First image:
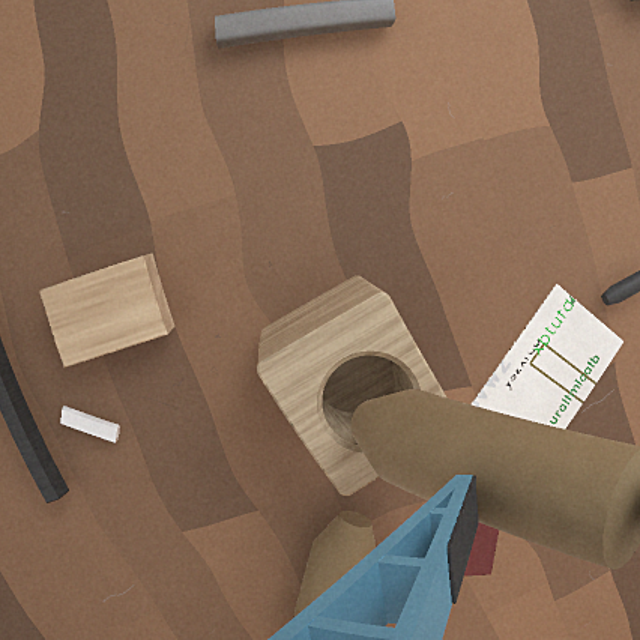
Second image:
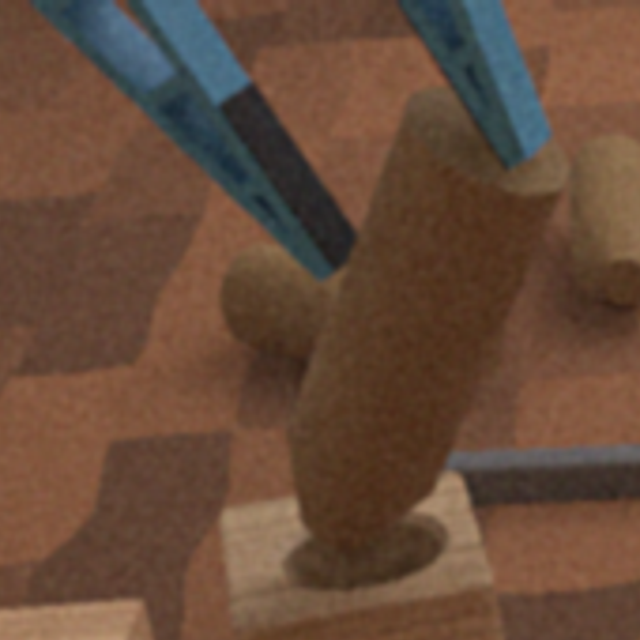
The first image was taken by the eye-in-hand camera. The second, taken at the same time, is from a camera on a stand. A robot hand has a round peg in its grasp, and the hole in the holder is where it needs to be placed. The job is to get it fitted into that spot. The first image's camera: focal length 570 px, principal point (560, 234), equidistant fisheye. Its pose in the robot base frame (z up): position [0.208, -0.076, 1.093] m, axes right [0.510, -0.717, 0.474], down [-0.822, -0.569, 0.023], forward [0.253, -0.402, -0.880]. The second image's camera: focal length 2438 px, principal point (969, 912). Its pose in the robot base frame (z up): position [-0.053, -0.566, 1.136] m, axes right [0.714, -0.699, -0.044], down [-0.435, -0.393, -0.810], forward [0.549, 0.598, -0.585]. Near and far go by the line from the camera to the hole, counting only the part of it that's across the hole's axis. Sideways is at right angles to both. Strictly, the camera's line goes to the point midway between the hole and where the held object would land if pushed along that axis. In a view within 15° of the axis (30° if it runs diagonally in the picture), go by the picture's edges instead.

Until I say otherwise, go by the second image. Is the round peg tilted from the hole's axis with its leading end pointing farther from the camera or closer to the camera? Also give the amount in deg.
17° farther

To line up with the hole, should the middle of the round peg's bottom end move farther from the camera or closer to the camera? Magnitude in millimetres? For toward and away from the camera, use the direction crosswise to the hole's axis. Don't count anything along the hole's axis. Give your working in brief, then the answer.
The second image: leading end at (335, 523), hole at (360, 548)
The first image: leading end at (368, 422), hole at (370, 403)
Let g be the gap along the axis, d the offset away from the second image's camera, and s the offset to the right in the second image
s ≈ -3.9 mm
In the second image it looks 5.9 mm out along the axis: 0.9 g + 0.43 d = 5.9
In the first image it looks 5.2 mm out along the axis: 0.34 g - 0.94 d - 0.05 s = 5.2
Solving: g = 7.8 mm, d = -2.5 mm
Final answer: 2.5 mm farther

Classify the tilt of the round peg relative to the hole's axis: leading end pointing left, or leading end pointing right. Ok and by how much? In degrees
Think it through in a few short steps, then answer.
Leading end at (335, 523)
50 mm back along its center line: (411, 334)
If it were straight, that would be at (286, 294)
The difference has a component of 113.5 px right
At about 5.18 px/mm, that's 113.5 / 5.18 = 21.9 mm
Its tail end leans asin(21.9 / 50) = 26° that way, so its leading end points left
Final answer: 26° left

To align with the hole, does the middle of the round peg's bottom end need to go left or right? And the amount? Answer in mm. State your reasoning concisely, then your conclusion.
Leading end at (335, 523), hole at (360, 548)
Gap along the axis ≈ 7.8 mm
Pushed straight in, it lands at (343, 556)
Its miss has a component of 18.8 px left
Scale that way ≈ 4.83 px/mm
Offset = 18.8 / 4.83 = 3.9 mm
Final answer: 3.9 mm right

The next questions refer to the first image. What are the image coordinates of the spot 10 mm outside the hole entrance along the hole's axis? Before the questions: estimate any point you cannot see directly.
(375, 412)

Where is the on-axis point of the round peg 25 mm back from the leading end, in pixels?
(420, 442)

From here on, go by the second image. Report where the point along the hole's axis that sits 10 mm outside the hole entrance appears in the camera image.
(351, 505)

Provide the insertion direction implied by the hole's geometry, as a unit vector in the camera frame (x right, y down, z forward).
[0.04, 0.81, 0.58]

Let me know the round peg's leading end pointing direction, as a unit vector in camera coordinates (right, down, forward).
[-0.46, 0.65, 0.61]

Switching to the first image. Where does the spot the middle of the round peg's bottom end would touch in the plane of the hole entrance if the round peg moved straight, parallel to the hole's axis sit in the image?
(364, 414)

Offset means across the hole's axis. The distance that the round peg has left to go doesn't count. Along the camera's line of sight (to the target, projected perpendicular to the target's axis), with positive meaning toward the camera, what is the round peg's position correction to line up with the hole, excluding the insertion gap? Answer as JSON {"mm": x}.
{"mm": 2.8}

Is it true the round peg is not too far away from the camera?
No
